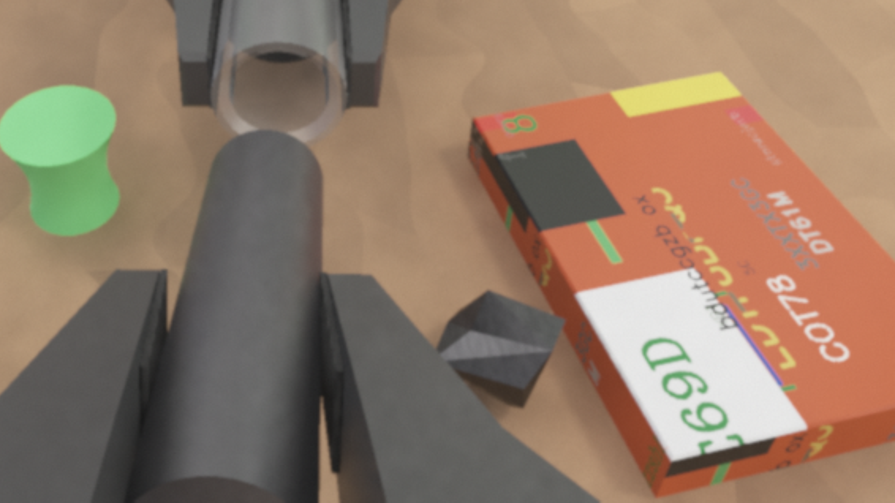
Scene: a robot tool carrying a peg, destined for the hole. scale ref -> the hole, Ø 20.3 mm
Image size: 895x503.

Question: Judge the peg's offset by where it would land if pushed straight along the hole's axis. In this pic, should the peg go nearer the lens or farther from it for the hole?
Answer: Farther
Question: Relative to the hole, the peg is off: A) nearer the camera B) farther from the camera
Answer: A
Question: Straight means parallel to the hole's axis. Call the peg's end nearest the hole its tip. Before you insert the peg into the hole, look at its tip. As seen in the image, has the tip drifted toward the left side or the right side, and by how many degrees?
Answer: The right side, 2 degrees
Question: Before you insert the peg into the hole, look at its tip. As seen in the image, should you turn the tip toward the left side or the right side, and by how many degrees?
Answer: The left side, 2 degrees
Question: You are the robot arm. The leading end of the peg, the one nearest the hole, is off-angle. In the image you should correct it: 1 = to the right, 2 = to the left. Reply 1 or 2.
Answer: 2
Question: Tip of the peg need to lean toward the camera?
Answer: Yes
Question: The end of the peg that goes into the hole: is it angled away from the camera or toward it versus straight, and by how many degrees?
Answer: Away from the camera, 15°
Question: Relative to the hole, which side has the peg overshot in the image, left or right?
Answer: Left
